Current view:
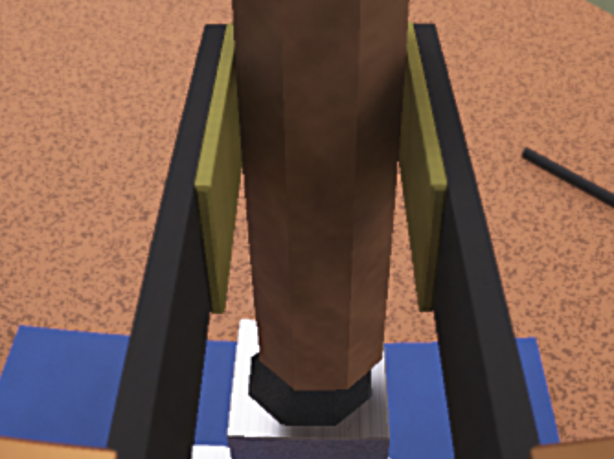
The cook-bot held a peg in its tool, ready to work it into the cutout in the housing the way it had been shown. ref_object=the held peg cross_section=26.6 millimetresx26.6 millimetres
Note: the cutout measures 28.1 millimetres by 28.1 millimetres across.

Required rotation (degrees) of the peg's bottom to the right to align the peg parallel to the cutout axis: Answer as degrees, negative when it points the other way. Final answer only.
0
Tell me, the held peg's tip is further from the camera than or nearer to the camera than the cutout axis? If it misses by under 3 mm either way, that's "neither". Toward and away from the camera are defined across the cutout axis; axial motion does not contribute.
neither
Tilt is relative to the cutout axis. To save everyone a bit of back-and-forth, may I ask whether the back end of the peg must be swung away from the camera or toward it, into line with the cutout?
Away
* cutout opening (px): (309, 376)
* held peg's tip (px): (320, 341)
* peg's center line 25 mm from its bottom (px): (320, 267)
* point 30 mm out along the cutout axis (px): (307, 290)
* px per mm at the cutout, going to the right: 4.4
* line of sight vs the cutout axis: 37 deg
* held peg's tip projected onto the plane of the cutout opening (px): (320, 370)
